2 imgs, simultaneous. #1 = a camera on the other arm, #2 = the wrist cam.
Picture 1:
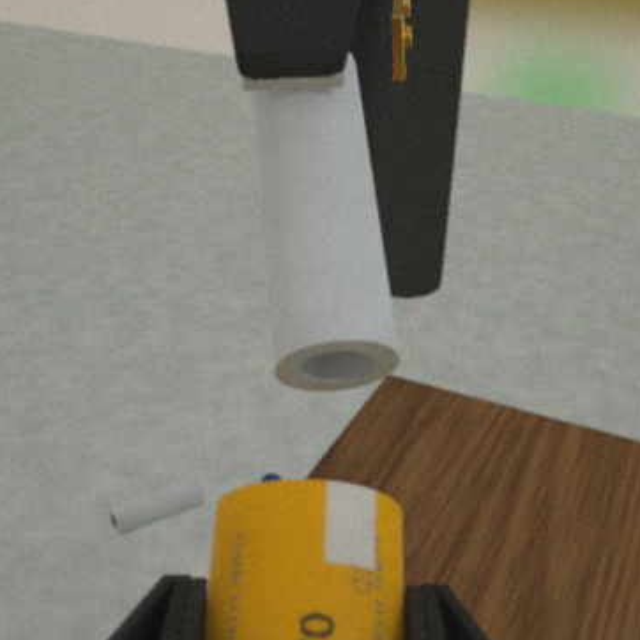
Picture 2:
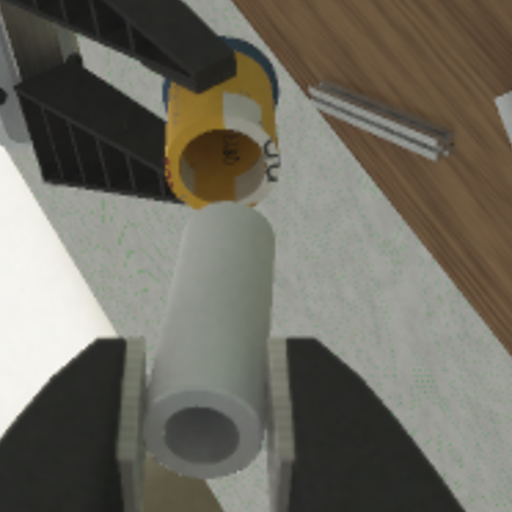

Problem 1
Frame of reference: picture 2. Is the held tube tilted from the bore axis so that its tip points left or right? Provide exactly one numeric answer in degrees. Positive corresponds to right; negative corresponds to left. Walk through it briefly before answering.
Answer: Tip at [228, 243]
50 mm back along its center line: [202, 424]
If it were straight, that would be at [235, 456]
The difference has a component of 31.2 px left
At about 7.13 px/mm, that's 31.2 / 7.13 = 4.4 mm
Its tail end leans asin(4.4 / 50) = 5° that way, so its tip points right
Final answer: 5
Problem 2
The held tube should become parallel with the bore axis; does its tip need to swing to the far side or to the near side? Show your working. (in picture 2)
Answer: Tip at [228, 243]
50 mm back along its center line: [202, 424]
If it were straight, that would be at [235, 456]
The difference has a component of 29.4 px to the near side
At about 4.67 px/mm, that's 29.4 / 4.67 = 6.3 mm
Its tail end leans asin(6.3 / 50) = 7° that way, so its tip points to the far side
Final answer: near side
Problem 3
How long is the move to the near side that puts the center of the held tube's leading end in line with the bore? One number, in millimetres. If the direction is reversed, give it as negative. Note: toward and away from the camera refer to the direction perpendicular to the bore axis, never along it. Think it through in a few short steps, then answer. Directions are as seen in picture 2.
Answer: Picture 2: tip at [228, 243], bore at [222, 167]
Picture 1: tip at [337, 367], bore at [309, 513]
Let g be the gap along the axis, d the offset away from picture 2's camera, and s the offset to the right in picture 2
s ≈ 0.8 mm
In picture 2 it looks 13.6 mm out along the axis: 0.54 g + 0.84 d = 13.6
In picture 1 it looks 19.5 mm out along the axis: 0.95 g + 0.03 d - 0.33 s = 19.5
Solving: g = 20.7 mm, d = 2.9 mm
Final answer: 2.9
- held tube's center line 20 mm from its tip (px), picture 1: [322, 241]
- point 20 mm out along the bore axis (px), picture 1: [315, 369]
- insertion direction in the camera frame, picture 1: [-0.02, 0.85, -0.52]
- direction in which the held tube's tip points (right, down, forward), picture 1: [0.11, 0.89, -0.44]
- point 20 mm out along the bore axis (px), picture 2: [223, 227]
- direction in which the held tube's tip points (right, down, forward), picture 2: [0.09, -0.57, 0.81]
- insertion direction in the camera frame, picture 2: [0.00, -0.67, 0.74]
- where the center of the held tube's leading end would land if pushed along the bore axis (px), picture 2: [226, 179]
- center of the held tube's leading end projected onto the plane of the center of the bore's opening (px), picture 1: [333, 515]
